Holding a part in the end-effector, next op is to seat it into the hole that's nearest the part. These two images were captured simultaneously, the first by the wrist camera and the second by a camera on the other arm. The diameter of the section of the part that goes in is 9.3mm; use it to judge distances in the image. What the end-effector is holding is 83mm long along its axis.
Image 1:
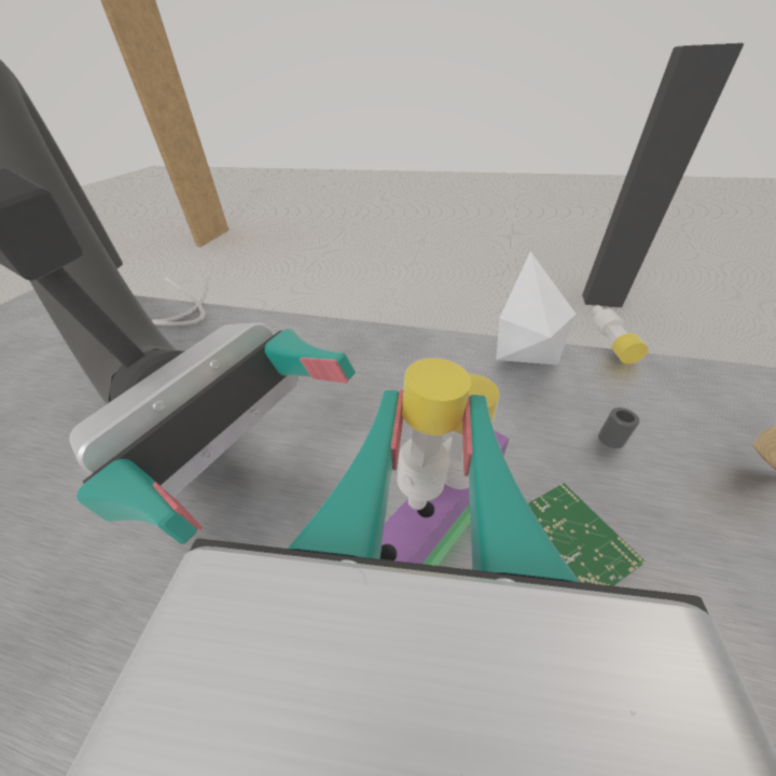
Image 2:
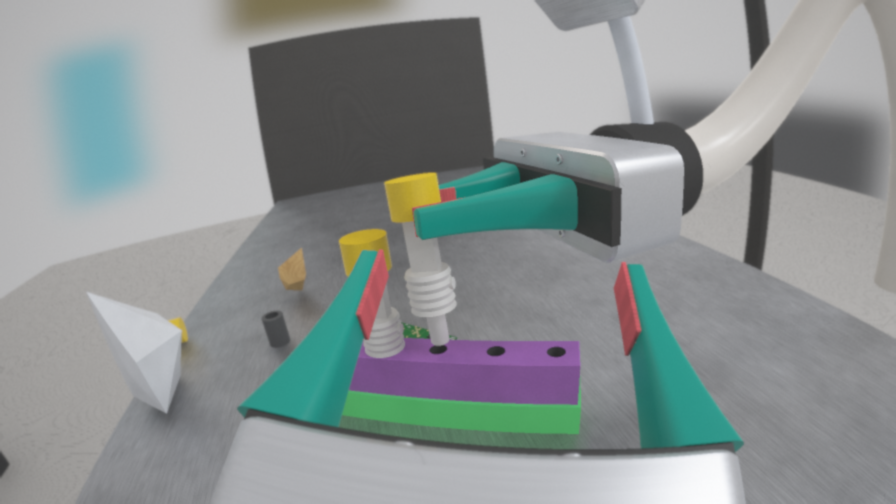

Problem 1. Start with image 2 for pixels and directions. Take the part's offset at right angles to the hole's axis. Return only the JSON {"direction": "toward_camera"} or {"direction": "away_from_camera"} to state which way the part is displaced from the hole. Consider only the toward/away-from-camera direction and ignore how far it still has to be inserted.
{"direction": "toward_camera"}
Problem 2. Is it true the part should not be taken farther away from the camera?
No
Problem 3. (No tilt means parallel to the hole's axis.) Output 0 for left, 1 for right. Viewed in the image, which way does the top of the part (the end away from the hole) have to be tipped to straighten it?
1
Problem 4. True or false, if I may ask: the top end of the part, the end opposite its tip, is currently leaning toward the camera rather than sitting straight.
False
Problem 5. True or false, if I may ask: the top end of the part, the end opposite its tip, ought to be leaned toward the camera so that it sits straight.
True
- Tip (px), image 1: (417, 501)
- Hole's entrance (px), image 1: (425, 509)
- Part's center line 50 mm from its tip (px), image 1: (427, 438)
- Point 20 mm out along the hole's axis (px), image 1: (427, 488)
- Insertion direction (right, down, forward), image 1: [0.03, 0.74, 0.67]
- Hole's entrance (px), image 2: (438, 349)
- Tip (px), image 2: (440, 341)
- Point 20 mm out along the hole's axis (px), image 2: (433, 316)
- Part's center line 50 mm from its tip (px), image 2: (422, 248)
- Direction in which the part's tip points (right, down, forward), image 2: [0.16, 0.95, 0.28]
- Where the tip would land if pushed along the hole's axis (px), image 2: (442, 353)
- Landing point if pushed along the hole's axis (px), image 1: (416, 509)
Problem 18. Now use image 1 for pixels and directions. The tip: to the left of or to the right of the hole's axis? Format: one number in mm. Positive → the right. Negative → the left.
-5
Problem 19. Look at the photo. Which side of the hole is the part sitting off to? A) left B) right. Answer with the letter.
A
